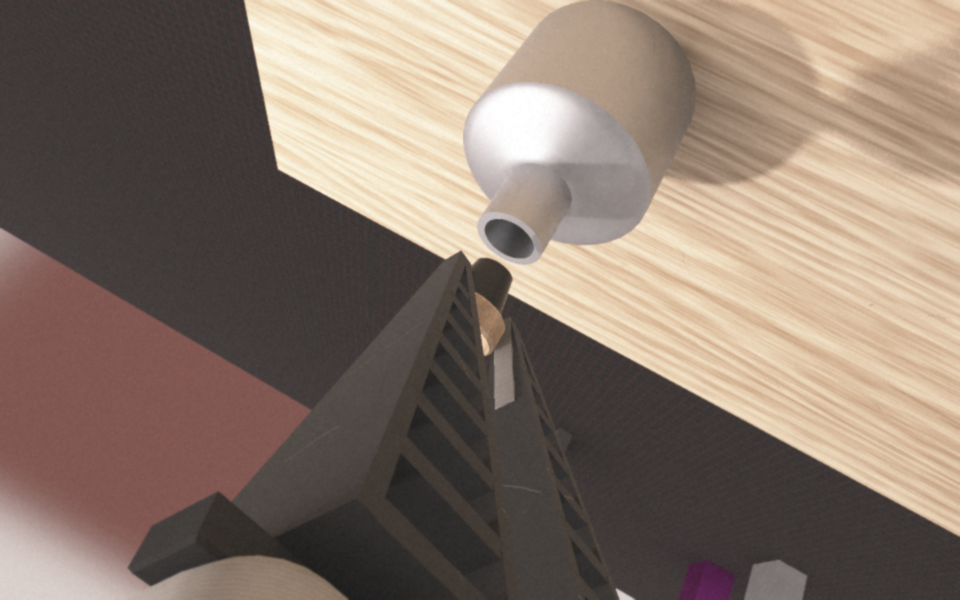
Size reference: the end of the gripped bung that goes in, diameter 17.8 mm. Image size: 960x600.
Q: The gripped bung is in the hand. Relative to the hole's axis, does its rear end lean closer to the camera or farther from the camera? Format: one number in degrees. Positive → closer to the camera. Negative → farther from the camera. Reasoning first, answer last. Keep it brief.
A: Leading end at [494, 271]
10 mm back along its center line: [479, 295]
If it were straight, that would be at [479, 295]
The difference has a component of 0.5 px farther from the camera
At about 1.58 px/mm, that's 0.5 / 1.58 = 0.3 mm
Its rear end leans asin(0.3 / 10) = 2° that way, so its leading end points closer to the camera
Final answer: -2
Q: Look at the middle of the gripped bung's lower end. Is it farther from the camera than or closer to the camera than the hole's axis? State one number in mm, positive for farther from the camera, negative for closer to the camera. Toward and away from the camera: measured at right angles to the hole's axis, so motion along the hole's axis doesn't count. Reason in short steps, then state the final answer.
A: Leading end at [494, 271], hole at [508, 239]
Gap along the axis ≈ 15.8 mm
Pushed straight in, it lands at [515, 237]
Its miss has a component of 5.1 px closer to the camera
Scale that way ≈ 1.76 px/mm
Offset = 5.1 / 1.76 = 2.9 mm
Final answer: -2.9
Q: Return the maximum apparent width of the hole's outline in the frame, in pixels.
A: 55 px
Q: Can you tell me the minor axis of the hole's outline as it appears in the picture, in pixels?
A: 32 px
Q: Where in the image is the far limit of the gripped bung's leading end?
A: [488, 280]
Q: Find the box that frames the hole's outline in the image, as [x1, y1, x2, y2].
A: [484, 218, 533, 258]
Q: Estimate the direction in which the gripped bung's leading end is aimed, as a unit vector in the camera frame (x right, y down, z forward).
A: [0.47, -0.75, 0.46]
